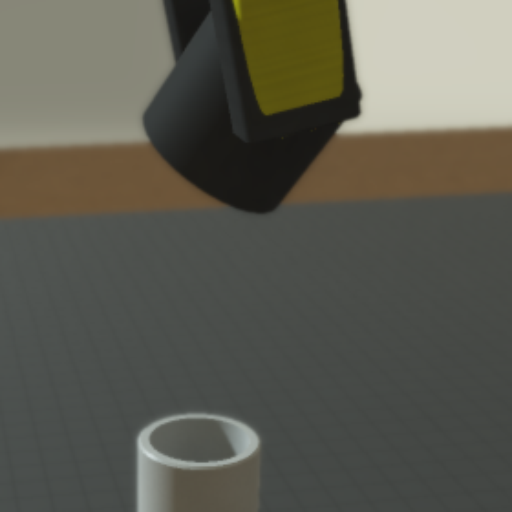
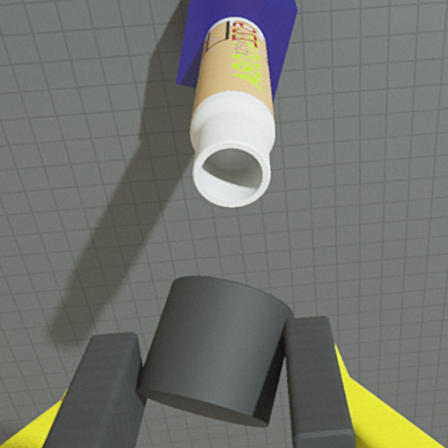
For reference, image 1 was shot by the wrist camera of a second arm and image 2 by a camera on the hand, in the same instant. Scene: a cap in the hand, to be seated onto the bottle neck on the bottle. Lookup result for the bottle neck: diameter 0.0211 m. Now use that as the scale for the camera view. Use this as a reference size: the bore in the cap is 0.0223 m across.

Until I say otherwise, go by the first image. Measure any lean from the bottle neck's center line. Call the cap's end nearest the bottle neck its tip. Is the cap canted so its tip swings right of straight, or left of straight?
Left
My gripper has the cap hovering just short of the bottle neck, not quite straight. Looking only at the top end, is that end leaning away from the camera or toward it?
Toward the camera.
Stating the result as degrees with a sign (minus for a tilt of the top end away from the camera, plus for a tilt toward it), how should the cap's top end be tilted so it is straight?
-13°
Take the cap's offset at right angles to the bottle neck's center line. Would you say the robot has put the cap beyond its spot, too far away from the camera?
Yes
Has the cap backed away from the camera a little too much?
Yes
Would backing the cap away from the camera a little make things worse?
Yes
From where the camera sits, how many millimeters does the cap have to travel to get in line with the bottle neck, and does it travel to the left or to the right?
0.9 mm, to the left
